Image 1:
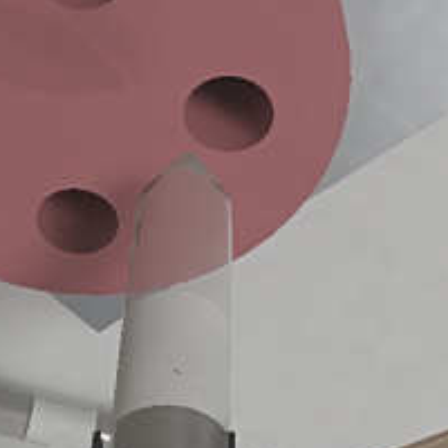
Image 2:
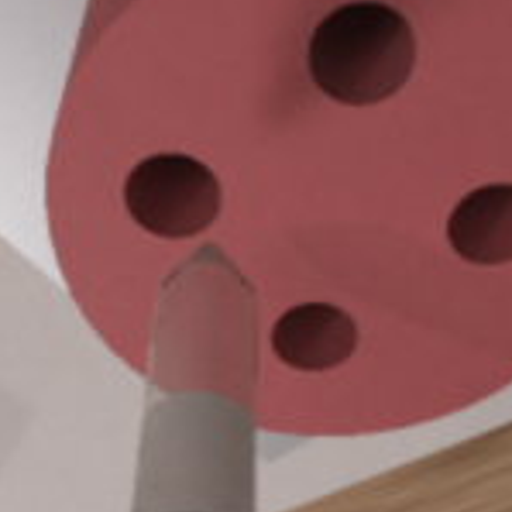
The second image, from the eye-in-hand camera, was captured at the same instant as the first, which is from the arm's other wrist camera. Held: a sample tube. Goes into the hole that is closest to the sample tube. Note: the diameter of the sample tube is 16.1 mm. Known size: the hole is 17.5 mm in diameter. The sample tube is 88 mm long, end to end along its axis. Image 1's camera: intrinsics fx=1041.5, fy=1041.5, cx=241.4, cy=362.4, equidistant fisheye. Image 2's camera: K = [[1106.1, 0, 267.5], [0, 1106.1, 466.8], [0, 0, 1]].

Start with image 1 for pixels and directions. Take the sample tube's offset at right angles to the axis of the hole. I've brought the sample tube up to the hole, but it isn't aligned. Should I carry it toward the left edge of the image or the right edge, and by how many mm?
The right edge, 7.2 mm
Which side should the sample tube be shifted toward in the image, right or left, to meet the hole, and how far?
Right, 7.2 mm
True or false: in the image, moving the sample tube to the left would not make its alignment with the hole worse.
False
